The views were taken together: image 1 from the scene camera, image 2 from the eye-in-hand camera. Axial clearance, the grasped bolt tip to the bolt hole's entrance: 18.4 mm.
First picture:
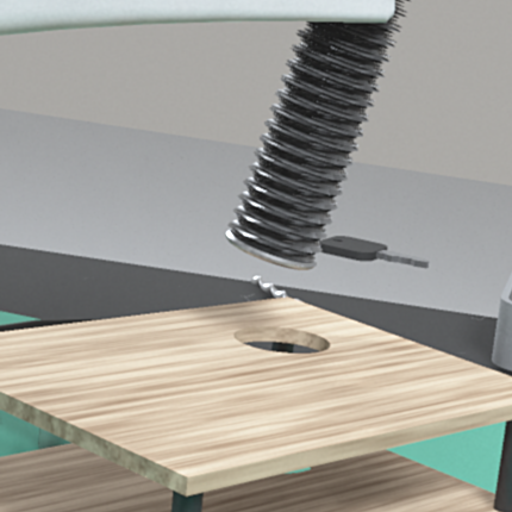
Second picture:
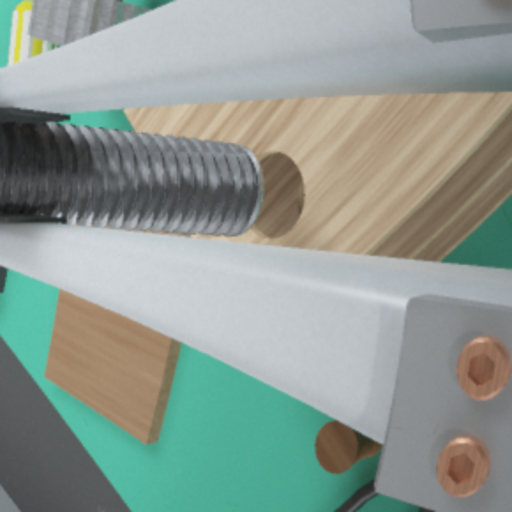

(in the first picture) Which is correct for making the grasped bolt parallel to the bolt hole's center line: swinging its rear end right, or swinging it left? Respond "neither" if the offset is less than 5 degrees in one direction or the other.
left
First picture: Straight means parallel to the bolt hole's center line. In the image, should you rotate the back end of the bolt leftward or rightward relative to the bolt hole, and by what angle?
Leftward, 13°
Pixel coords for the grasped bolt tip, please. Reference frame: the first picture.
(269, 252)
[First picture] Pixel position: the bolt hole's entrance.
(282, 339)
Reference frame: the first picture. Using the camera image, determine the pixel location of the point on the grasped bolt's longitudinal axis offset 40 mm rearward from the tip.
(335, 70)
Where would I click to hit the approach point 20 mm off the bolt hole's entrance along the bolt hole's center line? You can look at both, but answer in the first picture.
(292, 247)
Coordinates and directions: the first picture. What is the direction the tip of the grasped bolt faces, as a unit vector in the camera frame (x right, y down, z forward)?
[-0.37, 0.90, 0.23]
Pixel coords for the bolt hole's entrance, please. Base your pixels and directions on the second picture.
(271, 194)
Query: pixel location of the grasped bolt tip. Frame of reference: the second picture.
(238, 190)
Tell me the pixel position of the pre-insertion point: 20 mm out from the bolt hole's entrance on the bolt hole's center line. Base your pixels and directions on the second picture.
(218, 190)
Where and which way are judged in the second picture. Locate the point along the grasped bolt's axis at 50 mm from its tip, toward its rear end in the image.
(26, 171)
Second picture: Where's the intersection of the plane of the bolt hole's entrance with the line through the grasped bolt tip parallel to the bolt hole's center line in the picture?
(285, 195)
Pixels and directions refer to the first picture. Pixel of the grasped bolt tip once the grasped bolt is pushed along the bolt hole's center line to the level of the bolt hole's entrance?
(260, 337)
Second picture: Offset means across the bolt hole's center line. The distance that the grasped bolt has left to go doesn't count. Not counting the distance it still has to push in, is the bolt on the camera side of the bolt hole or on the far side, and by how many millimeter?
On the camera side, 5 mm.
